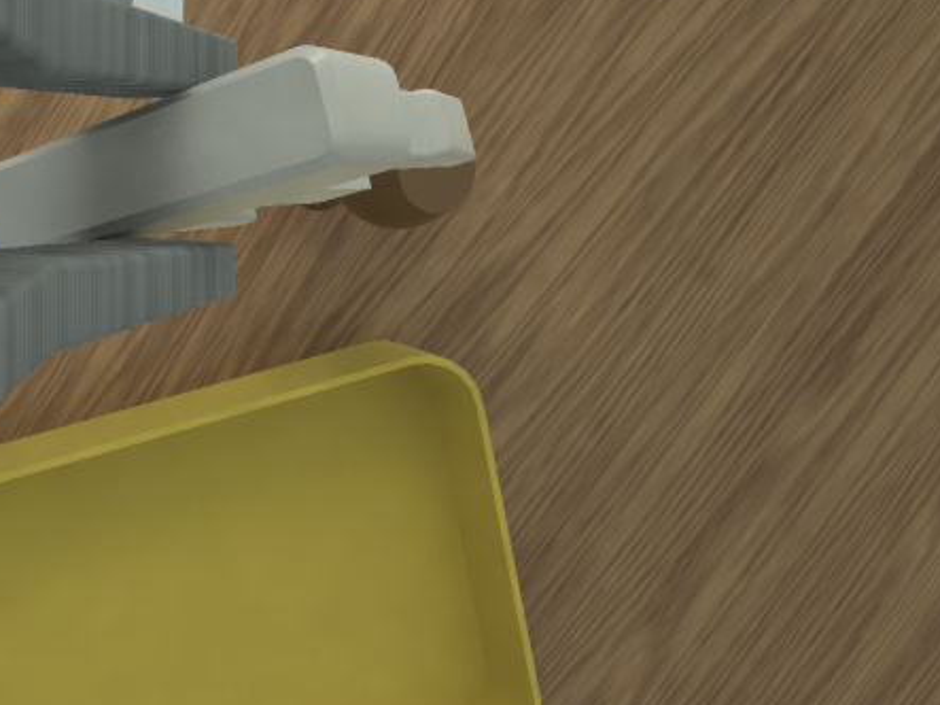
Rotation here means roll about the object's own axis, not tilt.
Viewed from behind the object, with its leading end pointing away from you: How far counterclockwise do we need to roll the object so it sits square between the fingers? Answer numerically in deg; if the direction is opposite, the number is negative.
-16
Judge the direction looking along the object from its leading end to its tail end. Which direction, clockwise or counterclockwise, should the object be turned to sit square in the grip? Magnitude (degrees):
16 degrees counterclockwise
